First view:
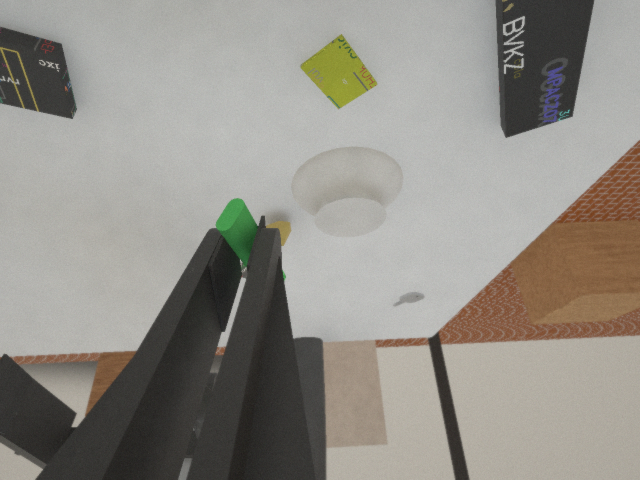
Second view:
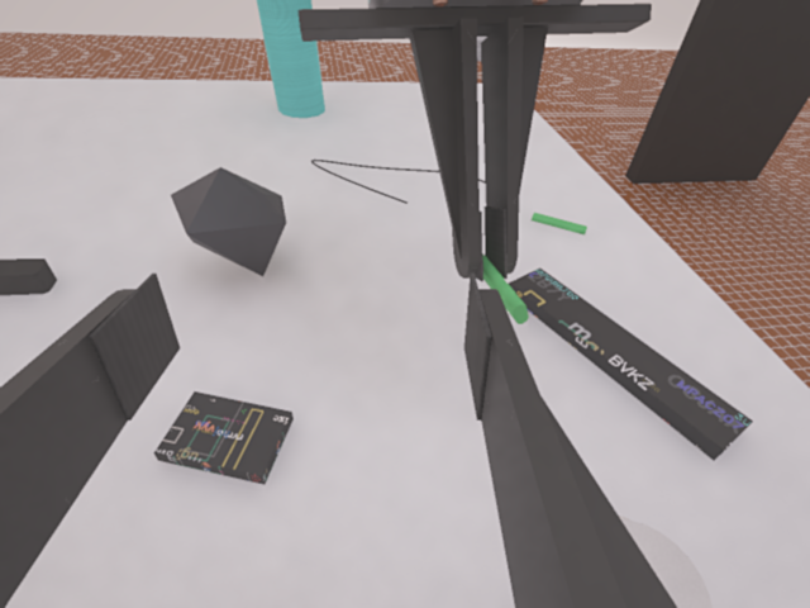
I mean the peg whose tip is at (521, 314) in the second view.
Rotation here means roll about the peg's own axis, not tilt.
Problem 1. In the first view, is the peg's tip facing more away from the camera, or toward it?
away
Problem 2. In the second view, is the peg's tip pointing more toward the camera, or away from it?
toward
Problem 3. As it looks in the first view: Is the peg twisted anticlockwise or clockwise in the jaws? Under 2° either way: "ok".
clockwise
